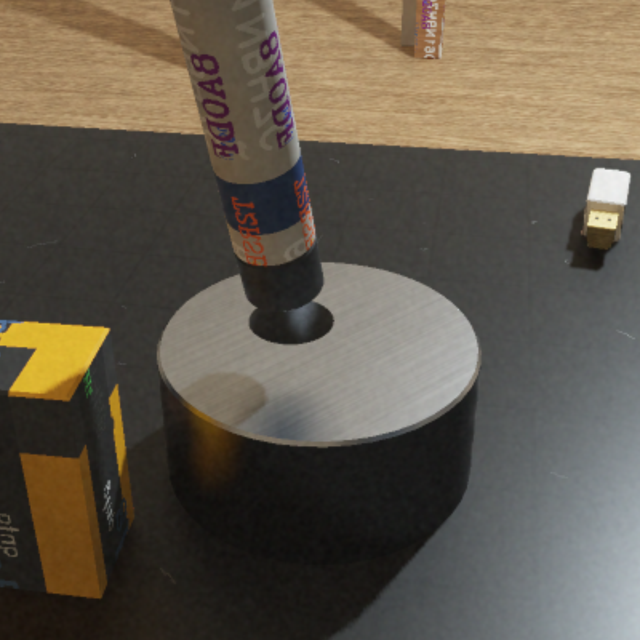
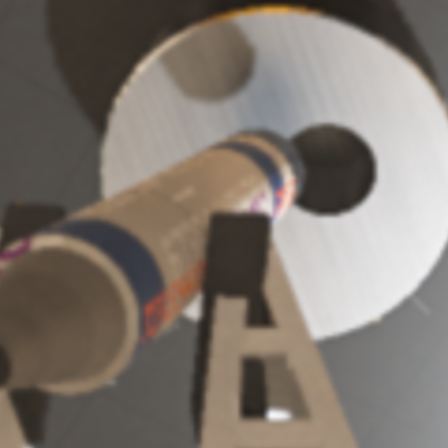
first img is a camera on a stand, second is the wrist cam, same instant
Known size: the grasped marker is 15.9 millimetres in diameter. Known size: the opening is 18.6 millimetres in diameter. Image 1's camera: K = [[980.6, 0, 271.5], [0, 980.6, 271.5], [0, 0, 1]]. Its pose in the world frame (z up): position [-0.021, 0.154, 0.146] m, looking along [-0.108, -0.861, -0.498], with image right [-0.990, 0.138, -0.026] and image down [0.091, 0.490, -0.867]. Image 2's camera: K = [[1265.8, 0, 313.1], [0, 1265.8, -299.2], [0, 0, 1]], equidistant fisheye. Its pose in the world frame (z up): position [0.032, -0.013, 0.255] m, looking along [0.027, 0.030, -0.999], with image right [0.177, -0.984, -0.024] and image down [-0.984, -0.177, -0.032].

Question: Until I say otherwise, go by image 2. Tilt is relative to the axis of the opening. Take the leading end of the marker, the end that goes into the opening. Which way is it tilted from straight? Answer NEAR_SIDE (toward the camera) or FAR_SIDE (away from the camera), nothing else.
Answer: FAR_SIDE
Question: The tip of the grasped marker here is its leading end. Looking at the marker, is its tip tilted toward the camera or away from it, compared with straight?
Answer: away
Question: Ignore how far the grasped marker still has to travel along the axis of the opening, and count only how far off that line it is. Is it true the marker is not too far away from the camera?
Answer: Yes
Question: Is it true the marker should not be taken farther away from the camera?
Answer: No
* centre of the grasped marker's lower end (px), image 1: (285, 288)
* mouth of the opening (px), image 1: (291, 320)
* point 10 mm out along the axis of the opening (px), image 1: (290, 280)
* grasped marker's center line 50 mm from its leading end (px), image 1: (235, 64)
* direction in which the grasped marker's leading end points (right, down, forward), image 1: [0.17, 0.75, 0.63]
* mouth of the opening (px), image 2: (327, 170)
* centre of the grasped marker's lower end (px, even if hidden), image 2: (258, 172)
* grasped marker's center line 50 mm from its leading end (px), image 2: (189, 223)
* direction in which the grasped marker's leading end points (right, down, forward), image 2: [0.14, 0.23, 0.96]
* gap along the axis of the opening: 15.7 mm
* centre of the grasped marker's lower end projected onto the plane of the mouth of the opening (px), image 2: (264, 144)
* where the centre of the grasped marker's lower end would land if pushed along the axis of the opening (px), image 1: (286, 353)
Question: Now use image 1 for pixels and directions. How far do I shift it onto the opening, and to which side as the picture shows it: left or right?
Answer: 1.1 mm to the right
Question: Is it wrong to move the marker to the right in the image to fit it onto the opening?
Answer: No
